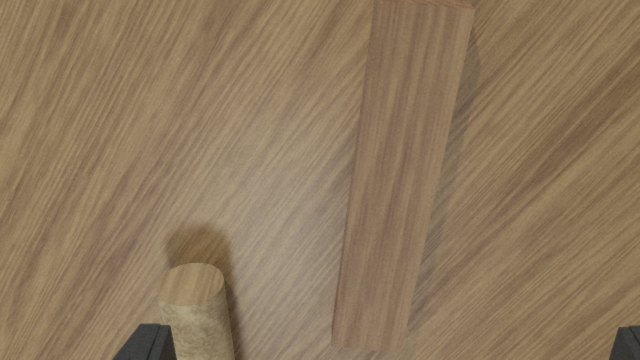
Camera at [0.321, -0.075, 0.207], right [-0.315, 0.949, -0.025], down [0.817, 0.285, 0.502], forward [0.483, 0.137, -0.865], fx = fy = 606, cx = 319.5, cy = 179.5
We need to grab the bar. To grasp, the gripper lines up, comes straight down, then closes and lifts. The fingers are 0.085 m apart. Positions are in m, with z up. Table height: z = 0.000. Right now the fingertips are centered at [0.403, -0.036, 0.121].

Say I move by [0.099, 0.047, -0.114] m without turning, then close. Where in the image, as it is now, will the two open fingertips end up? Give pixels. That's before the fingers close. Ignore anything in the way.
[291, 338] and [481, 339]

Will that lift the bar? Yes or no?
Yes
